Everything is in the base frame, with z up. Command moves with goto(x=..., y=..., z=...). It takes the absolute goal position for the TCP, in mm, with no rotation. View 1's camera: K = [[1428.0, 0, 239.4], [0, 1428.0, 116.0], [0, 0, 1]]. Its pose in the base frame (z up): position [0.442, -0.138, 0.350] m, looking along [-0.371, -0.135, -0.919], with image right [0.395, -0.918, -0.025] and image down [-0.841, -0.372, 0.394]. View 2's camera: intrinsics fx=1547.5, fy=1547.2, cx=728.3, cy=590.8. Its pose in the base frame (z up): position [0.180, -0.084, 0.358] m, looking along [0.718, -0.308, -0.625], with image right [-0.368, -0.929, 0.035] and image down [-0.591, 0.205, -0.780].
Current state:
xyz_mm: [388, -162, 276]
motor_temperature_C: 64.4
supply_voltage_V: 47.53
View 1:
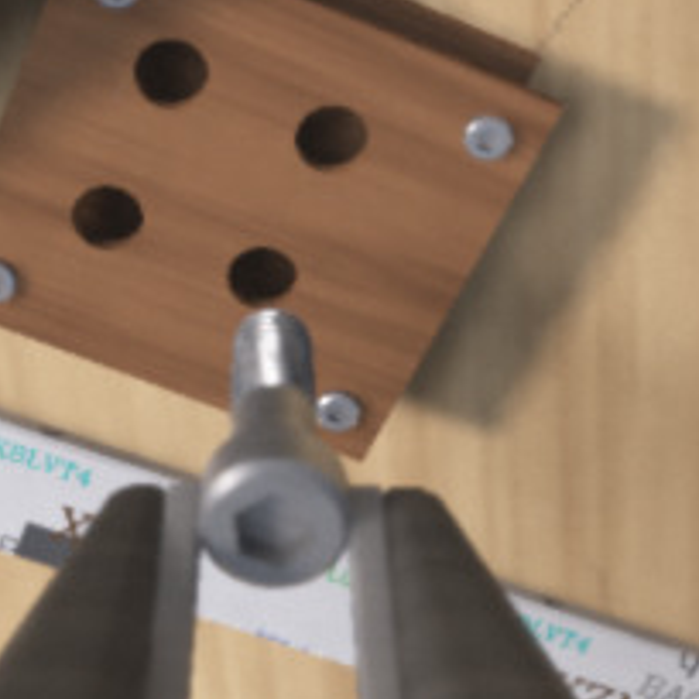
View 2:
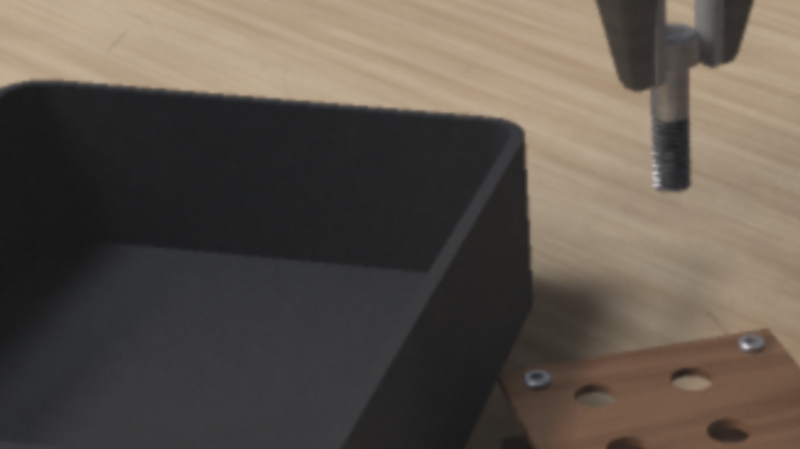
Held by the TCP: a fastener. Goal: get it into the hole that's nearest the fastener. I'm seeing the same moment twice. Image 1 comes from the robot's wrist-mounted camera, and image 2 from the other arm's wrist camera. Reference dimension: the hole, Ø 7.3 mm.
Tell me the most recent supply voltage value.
47.53 V
